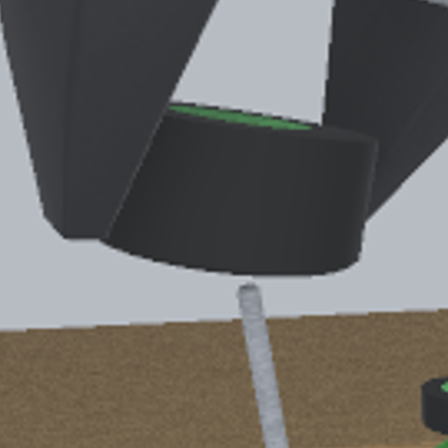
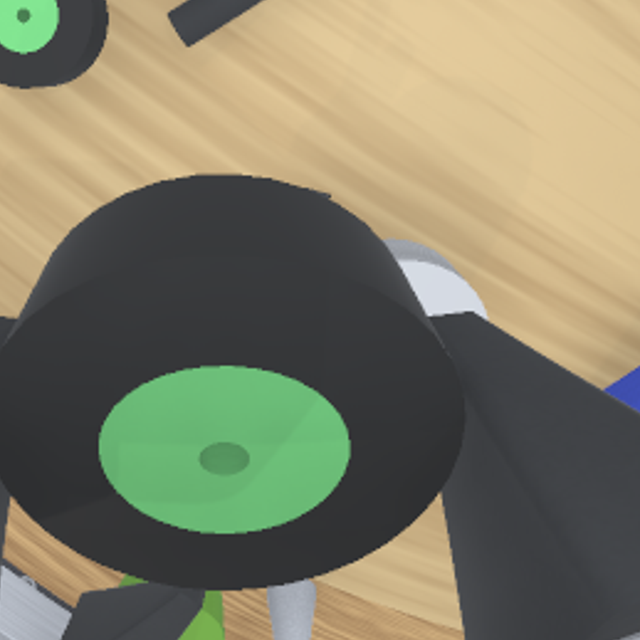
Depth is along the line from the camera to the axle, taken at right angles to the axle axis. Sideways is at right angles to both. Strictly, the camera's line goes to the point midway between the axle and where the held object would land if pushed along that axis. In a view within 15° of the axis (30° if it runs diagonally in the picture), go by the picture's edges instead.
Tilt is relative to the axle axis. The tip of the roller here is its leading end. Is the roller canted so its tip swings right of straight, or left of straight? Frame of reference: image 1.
Left
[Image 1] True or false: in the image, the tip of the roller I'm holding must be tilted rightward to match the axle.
True
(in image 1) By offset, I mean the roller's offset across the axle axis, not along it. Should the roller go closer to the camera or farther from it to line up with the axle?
Closer
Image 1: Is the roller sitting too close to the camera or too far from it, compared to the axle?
Too far
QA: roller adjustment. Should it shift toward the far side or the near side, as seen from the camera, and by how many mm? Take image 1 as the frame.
Near side, 6 mm
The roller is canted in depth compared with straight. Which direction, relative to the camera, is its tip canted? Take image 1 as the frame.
Away from the camera
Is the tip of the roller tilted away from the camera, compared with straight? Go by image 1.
Yes
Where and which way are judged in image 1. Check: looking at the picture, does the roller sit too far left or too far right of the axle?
Too far left
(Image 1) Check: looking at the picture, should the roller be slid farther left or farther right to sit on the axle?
Farther right
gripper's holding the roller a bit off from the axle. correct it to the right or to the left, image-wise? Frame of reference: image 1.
to the right
